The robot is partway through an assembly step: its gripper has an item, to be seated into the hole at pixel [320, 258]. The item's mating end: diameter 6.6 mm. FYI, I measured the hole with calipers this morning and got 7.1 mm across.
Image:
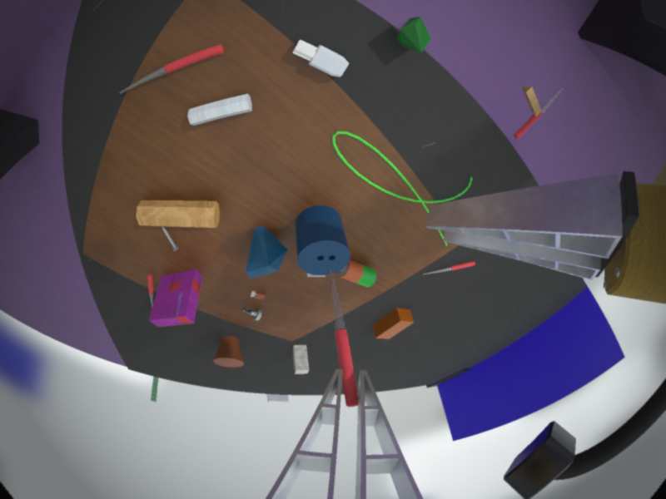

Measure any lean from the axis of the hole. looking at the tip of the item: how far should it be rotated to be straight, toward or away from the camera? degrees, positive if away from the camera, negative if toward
-3°

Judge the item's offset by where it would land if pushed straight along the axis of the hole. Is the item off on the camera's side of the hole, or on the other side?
the camera's side

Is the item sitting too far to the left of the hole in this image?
No
